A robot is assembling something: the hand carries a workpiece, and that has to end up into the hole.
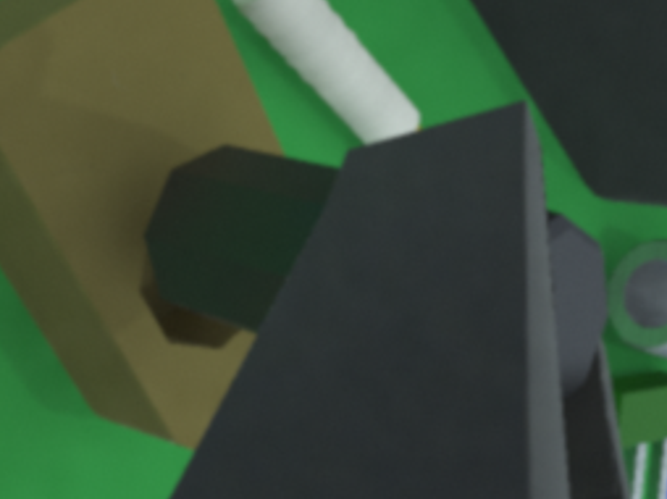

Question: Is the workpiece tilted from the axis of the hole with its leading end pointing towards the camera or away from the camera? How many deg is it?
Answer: Towards, 2.9°
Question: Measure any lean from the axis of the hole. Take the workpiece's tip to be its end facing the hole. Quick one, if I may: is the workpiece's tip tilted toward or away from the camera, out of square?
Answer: Toward
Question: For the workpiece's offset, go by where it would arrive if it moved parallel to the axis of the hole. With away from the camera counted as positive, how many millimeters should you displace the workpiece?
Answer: 6.5 mm
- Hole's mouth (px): (209, 269)
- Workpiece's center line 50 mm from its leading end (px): (539, 319)
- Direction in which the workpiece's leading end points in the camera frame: [-0.79, -0.21, 0.58]
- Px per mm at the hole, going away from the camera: 6.1
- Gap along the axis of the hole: 6.8 mm
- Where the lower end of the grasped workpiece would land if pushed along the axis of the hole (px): (176, 225)
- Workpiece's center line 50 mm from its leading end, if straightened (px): (531, 282)
